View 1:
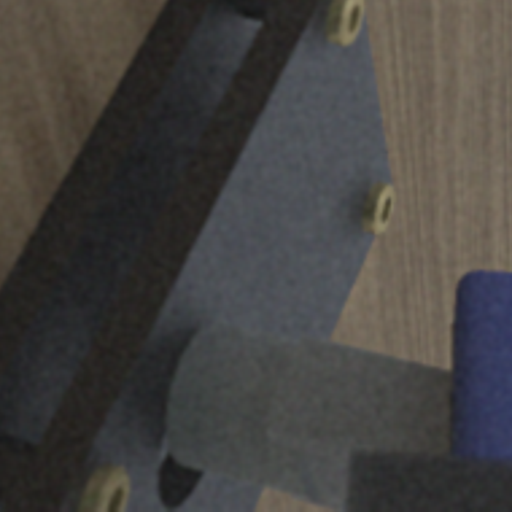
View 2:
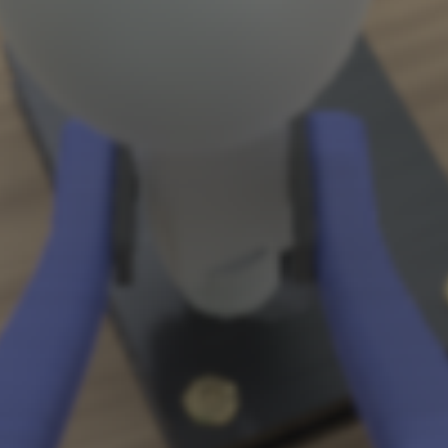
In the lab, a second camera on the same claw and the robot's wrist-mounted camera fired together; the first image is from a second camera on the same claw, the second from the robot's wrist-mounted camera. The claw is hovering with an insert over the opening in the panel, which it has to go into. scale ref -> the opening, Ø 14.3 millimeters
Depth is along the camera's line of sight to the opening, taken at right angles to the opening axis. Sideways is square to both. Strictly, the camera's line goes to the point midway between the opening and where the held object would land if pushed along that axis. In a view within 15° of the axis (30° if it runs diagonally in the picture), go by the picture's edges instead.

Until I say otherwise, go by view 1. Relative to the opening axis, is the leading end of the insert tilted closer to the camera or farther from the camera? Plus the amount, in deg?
Farther, 3 degrees

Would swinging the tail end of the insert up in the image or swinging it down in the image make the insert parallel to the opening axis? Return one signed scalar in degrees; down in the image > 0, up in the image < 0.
2

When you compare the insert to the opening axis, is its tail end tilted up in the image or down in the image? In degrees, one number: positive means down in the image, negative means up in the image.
-2

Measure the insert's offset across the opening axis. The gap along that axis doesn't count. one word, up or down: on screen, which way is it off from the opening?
up

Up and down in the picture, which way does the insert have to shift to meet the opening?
Down

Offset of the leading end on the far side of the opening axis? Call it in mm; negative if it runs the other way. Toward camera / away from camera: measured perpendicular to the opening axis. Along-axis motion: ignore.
-4

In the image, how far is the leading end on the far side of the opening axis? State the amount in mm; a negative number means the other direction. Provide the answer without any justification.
-4

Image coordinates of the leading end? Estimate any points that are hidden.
(197, 391)

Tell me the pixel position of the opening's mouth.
(194, 429)

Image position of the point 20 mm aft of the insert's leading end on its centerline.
(409, 446)

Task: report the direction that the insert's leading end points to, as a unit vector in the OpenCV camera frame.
[-0.94, -0.15, 0.32]

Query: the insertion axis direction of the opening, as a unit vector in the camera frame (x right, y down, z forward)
[-0.94, -0.20, 0.28]

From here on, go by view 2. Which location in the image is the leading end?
(228, 269)

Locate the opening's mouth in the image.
(271, 265)

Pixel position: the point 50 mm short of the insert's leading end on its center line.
(196, 54)

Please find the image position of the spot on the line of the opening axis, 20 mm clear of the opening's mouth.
(276, 191)

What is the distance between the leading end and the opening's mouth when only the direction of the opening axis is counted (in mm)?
1 mm

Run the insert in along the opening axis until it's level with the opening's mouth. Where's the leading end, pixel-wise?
(228, 271)

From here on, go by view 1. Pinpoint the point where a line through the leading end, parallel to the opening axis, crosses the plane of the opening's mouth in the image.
(192, 389)
